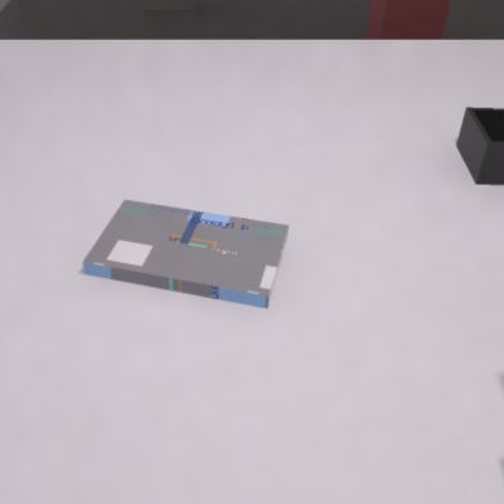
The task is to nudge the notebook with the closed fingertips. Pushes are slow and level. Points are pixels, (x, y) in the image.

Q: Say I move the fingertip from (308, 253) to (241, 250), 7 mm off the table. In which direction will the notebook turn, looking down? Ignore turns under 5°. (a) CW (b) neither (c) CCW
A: b
